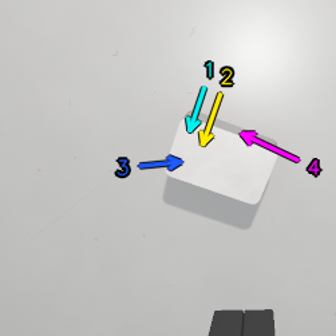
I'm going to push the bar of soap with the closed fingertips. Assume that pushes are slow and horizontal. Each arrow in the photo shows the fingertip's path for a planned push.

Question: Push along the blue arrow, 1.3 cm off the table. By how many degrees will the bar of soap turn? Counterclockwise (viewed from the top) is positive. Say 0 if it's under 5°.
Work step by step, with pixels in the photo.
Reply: The push goes from (140, 166) to (180, 162).
In the photo, it goes mostly right.
The center of mass is at (222, 157).
The push's line passes through the center of mass.
Pushing right, through the center of mass, slides it with almost no turn.
Answer: 0
